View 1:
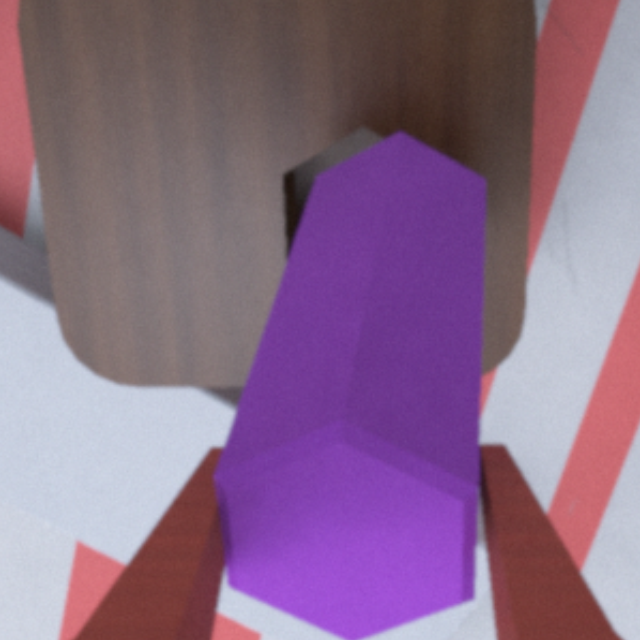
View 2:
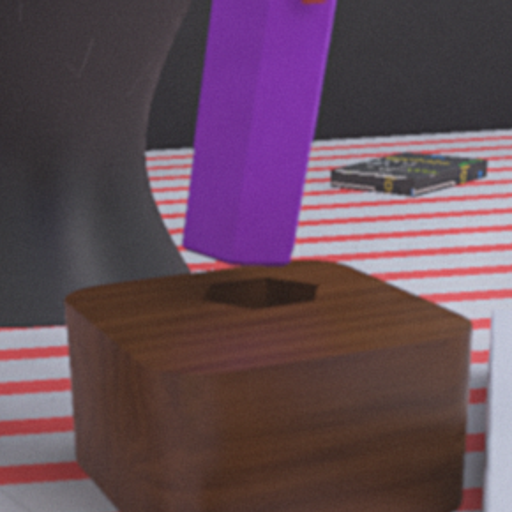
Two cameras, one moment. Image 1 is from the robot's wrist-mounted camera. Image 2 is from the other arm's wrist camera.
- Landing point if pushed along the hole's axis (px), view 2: (238, 288)
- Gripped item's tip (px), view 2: (237, 252)
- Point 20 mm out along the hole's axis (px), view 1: (361, 269)
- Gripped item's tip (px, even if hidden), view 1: (402, 217)
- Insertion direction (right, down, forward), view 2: [0.05, 0.91, 0.40]

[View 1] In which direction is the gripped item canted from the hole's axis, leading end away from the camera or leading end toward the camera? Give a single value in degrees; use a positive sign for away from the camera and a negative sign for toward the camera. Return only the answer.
-8

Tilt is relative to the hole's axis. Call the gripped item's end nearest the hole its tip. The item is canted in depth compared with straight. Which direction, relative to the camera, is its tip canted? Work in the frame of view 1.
Toward the camera

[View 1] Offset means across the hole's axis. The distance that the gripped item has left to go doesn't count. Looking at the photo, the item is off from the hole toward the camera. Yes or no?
Yes

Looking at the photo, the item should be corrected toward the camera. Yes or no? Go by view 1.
No

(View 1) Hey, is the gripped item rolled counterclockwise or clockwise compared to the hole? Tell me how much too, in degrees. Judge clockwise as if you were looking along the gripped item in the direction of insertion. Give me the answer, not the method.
0 degrees
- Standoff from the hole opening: 0.79 cm
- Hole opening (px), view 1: (364, 218)

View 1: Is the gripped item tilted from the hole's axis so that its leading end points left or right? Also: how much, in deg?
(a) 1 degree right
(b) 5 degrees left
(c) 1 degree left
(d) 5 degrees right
d

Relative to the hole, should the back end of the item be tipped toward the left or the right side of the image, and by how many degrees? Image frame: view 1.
Toward the right side, 5 degrees
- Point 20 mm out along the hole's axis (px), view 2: (259, 196)
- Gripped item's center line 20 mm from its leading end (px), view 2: (252, 156)
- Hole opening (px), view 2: (260, 292)
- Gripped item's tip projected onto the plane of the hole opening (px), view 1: (401, 199)

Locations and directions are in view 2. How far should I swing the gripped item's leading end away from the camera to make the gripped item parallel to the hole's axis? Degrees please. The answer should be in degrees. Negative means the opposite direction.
-2

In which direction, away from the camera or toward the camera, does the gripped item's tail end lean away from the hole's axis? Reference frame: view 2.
Toward
